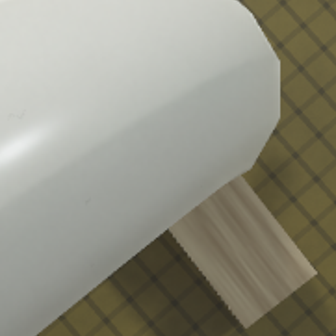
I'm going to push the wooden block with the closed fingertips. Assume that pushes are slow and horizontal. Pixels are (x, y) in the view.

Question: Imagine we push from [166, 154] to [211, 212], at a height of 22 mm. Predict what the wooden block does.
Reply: It slides along with almost no turn.
